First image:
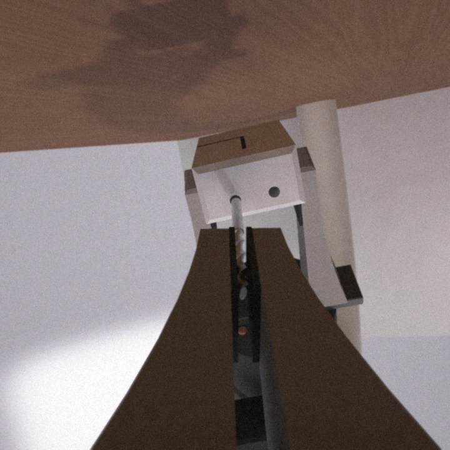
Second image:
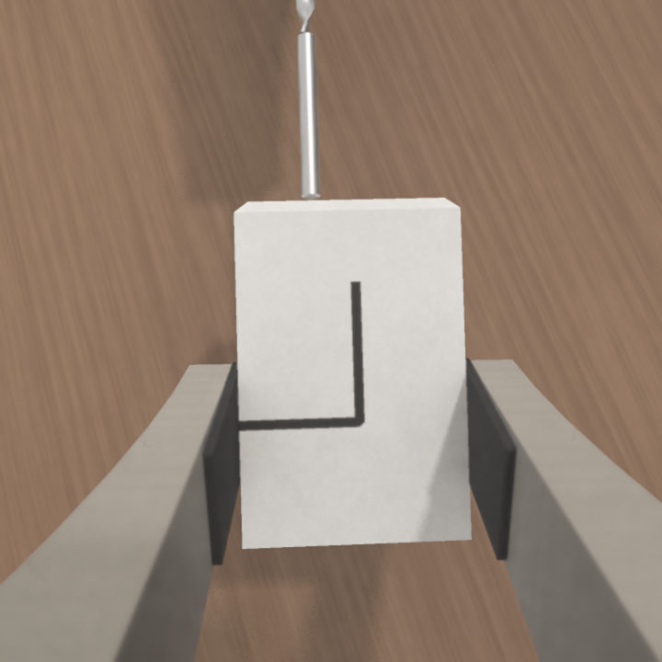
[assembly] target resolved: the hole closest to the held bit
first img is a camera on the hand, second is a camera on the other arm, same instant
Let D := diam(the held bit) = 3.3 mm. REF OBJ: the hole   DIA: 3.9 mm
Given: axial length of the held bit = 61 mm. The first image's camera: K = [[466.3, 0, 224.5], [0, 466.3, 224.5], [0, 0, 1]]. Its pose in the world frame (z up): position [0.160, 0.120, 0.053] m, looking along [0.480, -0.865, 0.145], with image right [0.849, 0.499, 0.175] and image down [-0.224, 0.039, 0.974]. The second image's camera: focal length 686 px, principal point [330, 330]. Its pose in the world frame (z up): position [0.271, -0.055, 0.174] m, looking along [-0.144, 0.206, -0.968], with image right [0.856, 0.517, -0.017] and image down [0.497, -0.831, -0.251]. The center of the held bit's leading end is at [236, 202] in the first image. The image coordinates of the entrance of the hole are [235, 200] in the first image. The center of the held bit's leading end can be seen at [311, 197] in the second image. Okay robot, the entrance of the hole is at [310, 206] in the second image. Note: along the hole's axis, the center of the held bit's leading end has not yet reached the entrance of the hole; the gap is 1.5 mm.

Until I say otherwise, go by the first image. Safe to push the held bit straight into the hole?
Yes. It's lined up and straight, so push it straight in.
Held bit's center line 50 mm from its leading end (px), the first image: [241, 270]
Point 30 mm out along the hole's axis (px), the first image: [238, 234]
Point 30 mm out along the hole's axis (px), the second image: [305, 29]
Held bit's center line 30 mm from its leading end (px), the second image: [305, 20]
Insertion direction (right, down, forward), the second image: [0.03, 1.00, -0.03]
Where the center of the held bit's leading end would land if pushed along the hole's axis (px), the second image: [311, 206]
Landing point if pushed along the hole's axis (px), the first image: [235, 200]
